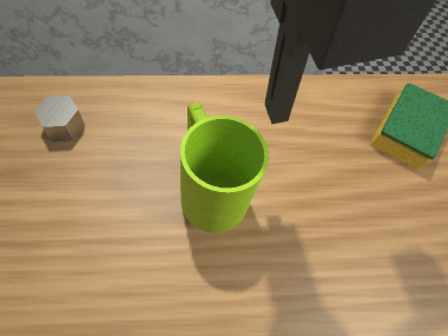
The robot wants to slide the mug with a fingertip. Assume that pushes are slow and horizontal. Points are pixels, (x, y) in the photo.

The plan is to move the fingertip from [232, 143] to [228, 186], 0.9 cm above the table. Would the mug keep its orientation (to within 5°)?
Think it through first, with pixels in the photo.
In the photo, it goes mostly down.
The center of mass is at [215, 176]. Projected to the push's height, it's at [212, 191].
The push's line passes right of the center of mass.
Pushing down, right of the center of mass, turns it clockwise.
Answer: No
